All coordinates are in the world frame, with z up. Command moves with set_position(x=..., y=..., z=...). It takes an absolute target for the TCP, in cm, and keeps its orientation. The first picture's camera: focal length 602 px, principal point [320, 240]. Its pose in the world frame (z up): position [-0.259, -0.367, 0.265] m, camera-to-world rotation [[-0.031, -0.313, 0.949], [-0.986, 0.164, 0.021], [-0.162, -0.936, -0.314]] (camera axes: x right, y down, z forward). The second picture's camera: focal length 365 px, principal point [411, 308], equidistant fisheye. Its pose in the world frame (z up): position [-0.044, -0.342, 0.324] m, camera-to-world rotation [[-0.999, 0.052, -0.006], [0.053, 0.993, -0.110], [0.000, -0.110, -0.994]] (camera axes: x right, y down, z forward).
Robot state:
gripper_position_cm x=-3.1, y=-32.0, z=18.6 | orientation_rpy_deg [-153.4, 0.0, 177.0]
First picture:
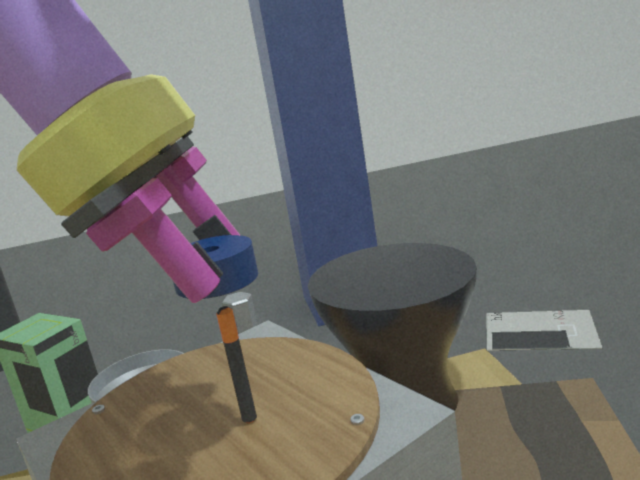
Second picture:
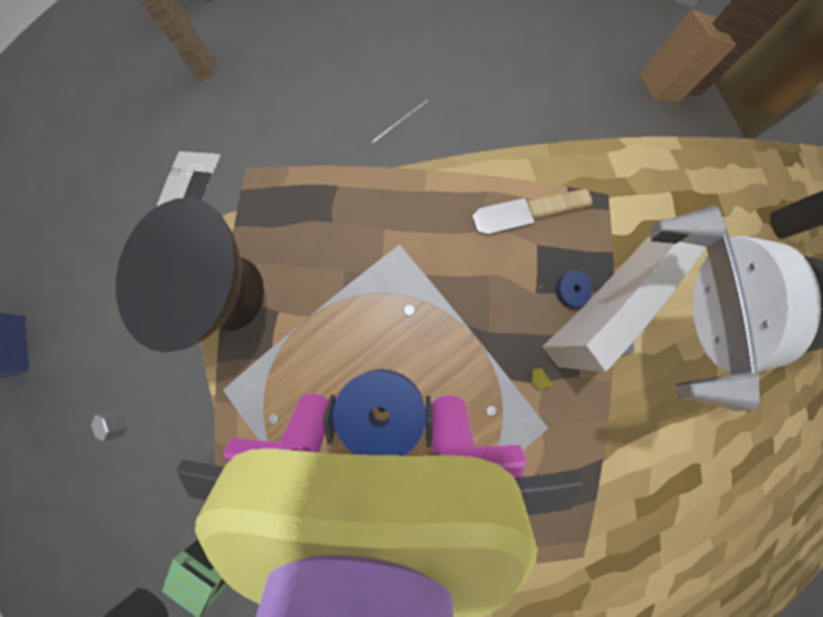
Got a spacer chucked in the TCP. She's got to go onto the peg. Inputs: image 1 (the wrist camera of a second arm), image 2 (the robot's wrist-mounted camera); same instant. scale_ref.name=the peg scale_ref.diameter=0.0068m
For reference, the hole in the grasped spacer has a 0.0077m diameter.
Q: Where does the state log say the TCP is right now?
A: x=-3.1, y=-32.0, z=18.6
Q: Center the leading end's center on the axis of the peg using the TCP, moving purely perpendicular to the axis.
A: set_position(x=-3.1, y=-32.0, z=18.6)
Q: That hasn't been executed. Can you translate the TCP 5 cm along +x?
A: set_position(x=1.9, y=-32.0, z=18.6)
